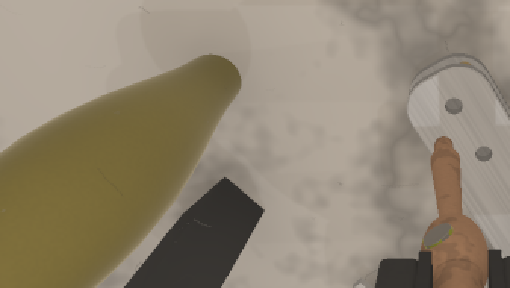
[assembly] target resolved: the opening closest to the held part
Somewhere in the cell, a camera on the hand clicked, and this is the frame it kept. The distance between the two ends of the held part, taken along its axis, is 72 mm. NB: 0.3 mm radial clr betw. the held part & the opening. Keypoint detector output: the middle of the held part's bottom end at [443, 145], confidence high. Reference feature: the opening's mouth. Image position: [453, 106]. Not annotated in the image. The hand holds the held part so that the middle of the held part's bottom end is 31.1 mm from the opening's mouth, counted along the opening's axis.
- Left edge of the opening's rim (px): [445, 105]
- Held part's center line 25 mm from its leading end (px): [448, 190]
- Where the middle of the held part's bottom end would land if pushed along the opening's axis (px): [446, 96]
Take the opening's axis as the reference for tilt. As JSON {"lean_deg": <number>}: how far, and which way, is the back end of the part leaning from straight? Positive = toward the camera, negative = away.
{"lean_deg": 6}
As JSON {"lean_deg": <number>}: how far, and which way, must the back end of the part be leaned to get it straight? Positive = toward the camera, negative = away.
{"lean_deg": -6}
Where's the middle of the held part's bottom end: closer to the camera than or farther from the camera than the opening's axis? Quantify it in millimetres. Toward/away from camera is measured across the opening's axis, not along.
3 mm closer
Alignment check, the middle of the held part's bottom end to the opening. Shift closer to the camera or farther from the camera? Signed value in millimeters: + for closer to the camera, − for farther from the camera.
-3
